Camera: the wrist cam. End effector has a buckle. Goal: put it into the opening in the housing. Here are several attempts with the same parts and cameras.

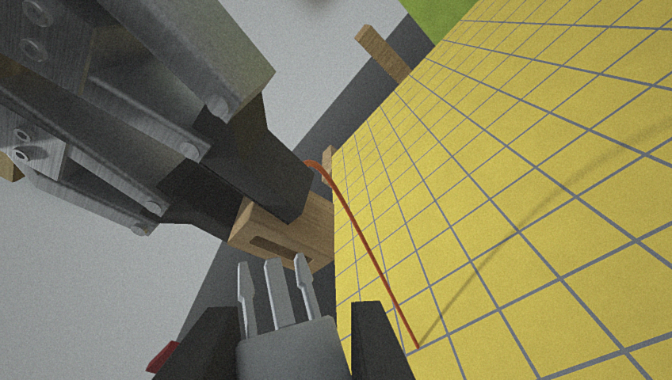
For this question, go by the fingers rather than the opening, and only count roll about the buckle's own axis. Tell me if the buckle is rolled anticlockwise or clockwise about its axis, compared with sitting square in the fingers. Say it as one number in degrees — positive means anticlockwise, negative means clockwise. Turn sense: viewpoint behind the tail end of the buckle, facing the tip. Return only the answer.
-20.7
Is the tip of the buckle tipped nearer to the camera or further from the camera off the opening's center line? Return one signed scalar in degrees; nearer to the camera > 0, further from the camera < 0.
5.5
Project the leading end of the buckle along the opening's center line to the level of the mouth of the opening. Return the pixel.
(274, 247)
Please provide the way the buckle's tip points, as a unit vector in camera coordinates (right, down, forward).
[-0.33, -0.77, 0.55]

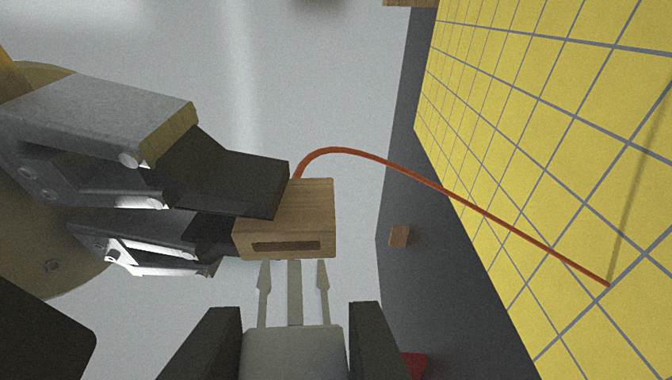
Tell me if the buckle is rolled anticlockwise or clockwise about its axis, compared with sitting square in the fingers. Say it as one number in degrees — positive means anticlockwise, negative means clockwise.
-15.0
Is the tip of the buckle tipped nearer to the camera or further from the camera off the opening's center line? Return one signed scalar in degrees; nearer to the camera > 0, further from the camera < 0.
1.0
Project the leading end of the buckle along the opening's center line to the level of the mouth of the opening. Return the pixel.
(294, 250)
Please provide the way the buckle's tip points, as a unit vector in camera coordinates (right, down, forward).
[-0.13, -0.70, 0.70]

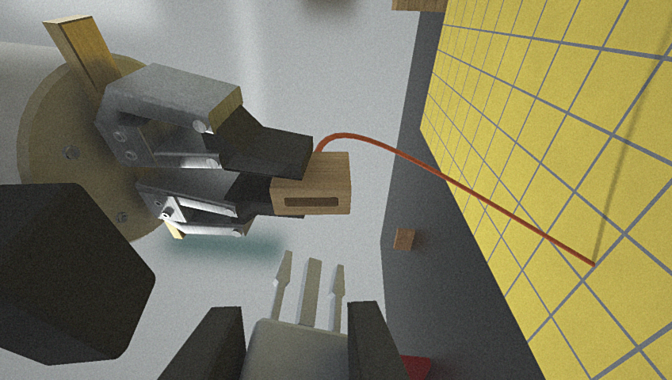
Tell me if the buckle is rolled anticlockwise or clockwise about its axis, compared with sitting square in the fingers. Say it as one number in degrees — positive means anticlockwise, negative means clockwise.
-22.4
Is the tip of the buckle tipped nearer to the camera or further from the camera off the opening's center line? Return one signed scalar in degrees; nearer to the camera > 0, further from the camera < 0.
4.0
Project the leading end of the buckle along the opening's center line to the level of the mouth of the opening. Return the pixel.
(317, 197)
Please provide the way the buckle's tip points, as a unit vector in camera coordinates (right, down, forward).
[0.07, -0.72, 0.69]

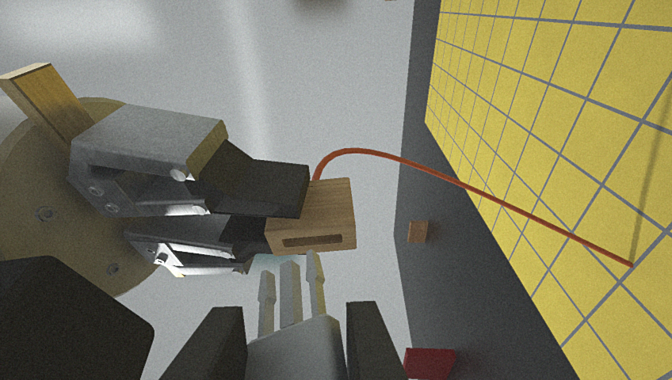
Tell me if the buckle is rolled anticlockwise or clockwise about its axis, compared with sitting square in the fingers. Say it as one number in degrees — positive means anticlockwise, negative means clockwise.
28.2
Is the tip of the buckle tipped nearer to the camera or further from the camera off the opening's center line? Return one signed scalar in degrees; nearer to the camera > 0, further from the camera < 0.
0.0
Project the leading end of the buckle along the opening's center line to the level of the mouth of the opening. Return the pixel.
(292, 234)
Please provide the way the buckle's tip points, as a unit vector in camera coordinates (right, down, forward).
[-0.16, -0.68, 0.71]

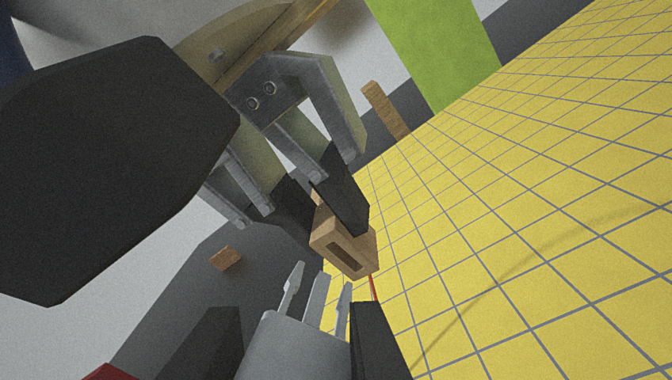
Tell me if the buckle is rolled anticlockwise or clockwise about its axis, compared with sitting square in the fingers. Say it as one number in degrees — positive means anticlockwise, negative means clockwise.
-23.0
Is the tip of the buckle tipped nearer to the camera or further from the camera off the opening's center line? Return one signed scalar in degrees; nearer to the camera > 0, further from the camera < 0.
-6.9
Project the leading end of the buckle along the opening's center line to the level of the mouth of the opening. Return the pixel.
(328, 228)
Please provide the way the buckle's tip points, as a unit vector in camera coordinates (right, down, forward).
[0.16, -0.46, 0.87]

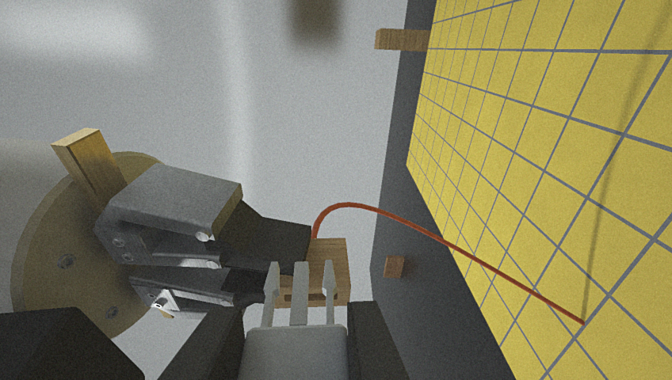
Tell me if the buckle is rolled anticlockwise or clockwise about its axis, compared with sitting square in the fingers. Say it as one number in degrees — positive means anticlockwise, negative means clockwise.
0.0
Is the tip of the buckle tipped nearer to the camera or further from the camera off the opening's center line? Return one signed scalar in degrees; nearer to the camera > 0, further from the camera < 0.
4.2
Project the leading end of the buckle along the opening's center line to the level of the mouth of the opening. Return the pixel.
(303, 250)
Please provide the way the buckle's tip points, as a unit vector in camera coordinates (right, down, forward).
[-0.04, -0.66, 0.75]

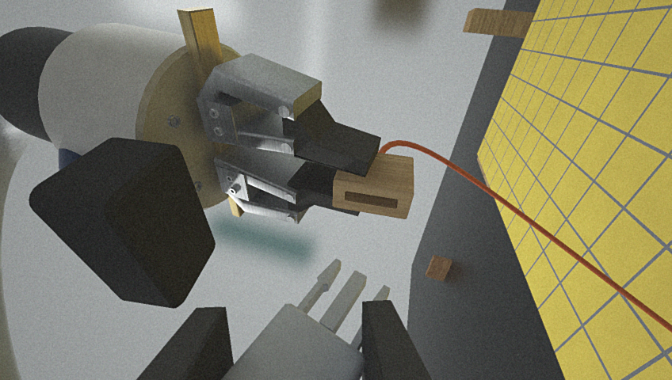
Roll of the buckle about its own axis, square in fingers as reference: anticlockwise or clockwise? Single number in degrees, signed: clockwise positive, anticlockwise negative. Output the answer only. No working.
1.0
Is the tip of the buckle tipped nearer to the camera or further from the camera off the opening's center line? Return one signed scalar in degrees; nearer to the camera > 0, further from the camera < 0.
-1.1
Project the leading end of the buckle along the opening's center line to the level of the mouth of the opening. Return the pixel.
(372, 203)
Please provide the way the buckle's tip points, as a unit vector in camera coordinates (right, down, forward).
[0.55, -0.51, 0.66]

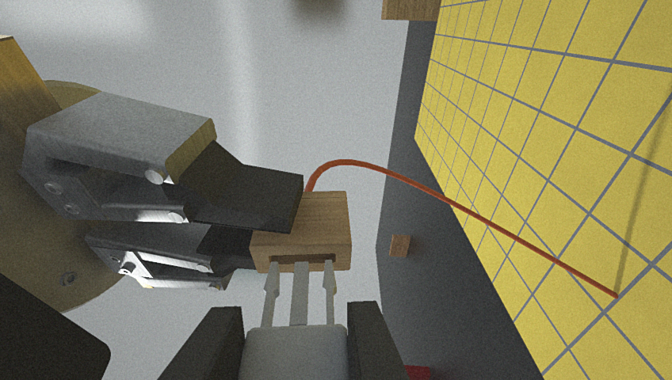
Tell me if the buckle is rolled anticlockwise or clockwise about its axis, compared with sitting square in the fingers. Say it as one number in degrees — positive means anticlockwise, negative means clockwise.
0.0
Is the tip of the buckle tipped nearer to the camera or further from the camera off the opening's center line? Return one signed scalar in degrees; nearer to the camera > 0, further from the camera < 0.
0.0
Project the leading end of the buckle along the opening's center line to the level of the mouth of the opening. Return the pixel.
(302, 259)
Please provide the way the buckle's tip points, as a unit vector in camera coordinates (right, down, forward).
[-0.04, -0.66, 0.75]
